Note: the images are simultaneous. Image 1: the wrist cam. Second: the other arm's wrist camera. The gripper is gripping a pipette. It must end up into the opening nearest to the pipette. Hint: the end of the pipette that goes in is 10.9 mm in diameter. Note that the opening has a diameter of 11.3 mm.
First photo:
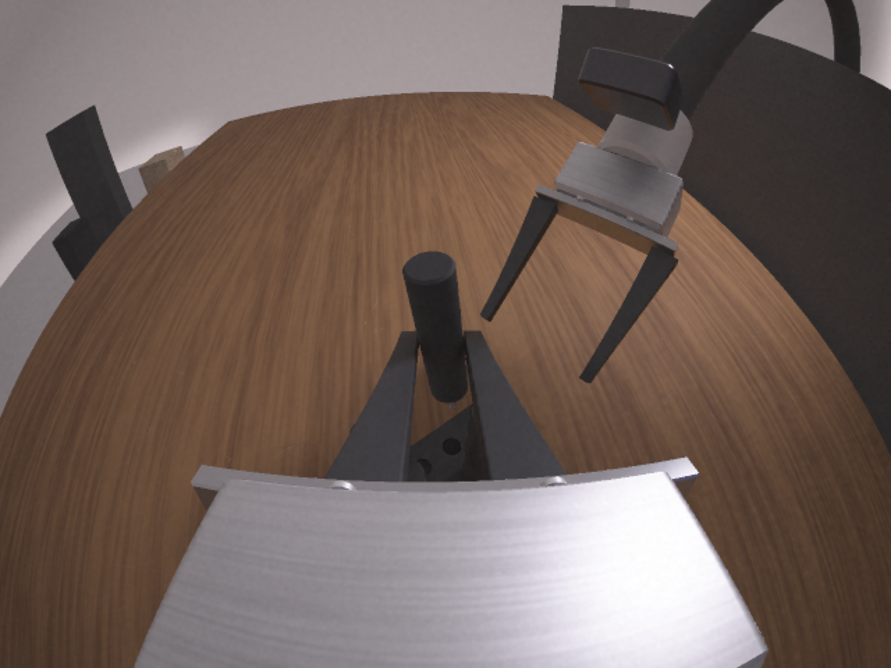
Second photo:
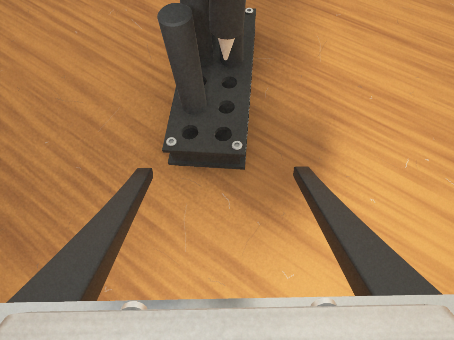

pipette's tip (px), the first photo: (452, 407)
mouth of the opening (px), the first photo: (451, 446)
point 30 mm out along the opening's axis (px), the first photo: (453, 422)
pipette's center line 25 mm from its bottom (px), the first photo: (447, 378)
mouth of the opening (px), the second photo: (226, 106)
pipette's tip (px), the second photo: (225, 58)
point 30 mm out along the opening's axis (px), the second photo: (224, 74)
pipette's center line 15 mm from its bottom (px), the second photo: (226, 34)
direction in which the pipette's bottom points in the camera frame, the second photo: [-0.03, 0.52, 0.85]
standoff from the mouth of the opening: 42 mm
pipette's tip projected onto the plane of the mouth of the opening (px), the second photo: (228, 107)
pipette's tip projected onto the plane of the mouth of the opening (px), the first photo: (450, 444)

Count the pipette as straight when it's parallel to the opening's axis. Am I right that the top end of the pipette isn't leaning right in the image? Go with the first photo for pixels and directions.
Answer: Yes

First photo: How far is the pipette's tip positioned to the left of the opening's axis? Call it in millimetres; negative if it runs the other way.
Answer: +1

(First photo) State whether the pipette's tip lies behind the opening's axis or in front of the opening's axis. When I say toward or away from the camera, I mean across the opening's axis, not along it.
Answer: behind

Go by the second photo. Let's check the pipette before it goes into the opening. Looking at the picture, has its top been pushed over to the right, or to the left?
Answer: Right

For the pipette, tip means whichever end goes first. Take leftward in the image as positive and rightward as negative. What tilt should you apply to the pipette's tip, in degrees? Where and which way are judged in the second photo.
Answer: -4°

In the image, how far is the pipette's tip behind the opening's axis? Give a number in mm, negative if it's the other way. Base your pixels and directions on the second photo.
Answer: -1
